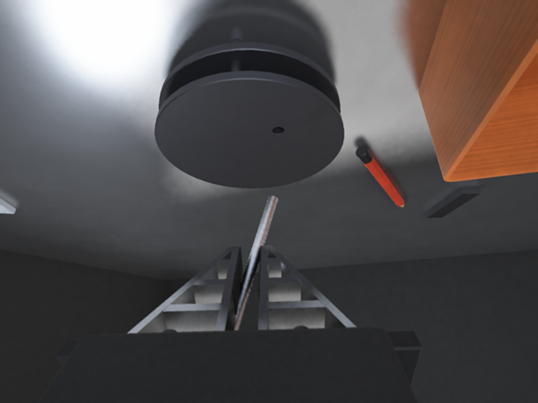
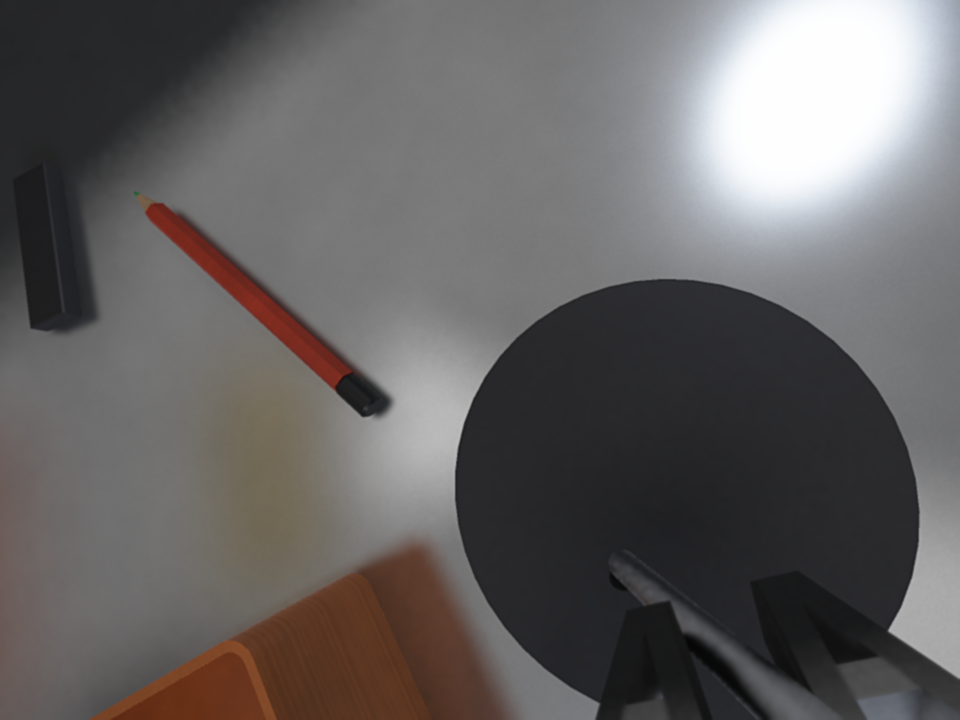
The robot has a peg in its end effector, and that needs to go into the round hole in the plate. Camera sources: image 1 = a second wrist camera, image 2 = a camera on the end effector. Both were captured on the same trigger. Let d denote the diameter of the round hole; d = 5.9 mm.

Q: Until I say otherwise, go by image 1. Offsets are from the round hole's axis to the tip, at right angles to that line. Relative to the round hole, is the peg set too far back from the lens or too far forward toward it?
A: Too far back from the lens, 10.8 mm.

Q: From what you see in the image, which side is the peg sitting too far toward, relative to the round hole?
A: The left

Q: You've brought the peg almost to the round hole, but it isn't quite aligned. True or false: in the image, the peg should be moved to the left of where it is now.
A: False

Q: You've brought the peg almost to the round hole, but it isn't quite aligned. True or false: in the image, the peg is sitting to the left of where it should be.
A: True

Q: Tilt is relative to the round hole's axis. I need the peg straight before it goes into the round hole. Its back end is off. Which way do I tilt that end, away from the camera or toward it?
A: Away from the camera.

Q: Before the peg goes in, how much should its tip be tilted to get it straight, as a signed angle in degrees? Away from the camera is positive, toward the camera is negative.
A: -6.9°

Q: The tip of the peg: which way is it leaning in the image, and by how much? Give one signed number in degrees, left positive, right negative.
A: -16.8°

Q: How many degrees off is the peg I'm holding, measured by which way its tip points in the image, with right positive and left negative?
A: 16.8°

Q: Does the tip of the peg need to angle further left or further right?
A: Further left
